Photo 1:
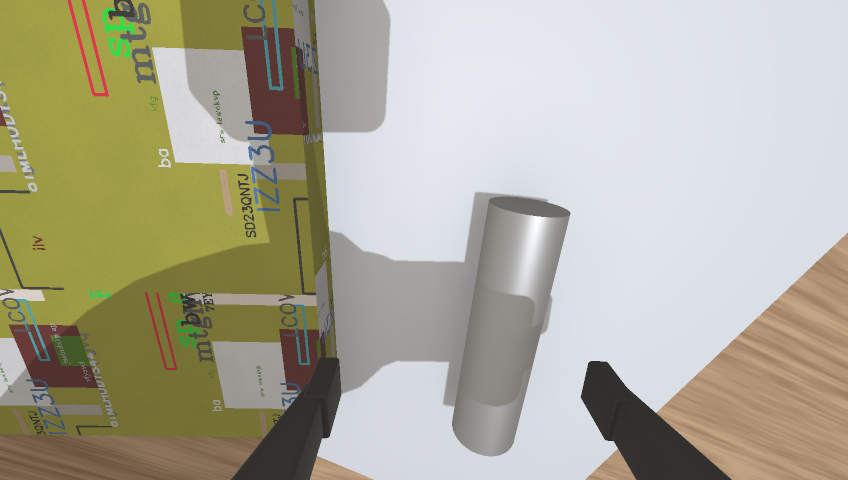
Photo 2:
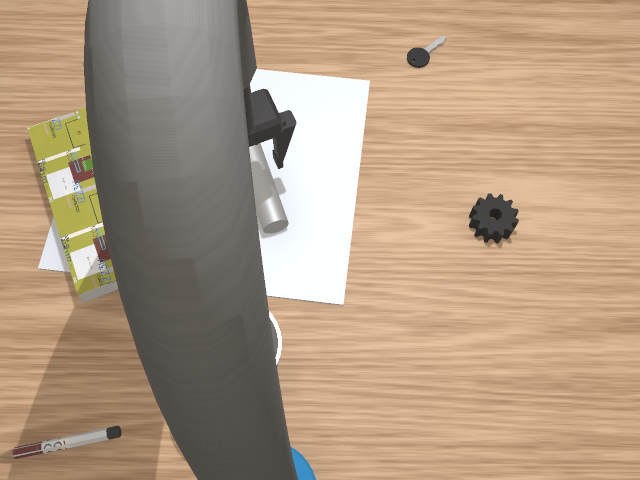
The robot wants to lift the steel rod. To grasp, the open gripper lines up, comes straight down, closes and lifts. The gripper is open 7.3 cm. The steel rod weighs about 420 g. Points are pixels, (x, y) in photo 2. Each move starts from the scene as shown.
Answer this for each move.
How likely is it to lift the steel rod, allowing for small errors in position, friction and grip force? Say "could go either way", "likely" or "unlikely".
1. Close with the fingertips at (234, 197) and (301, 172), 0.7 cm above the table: likely
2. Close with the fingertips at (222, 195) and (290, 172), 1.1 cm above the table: likely
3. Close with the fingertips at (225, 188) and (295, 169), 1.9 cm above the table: could go either way
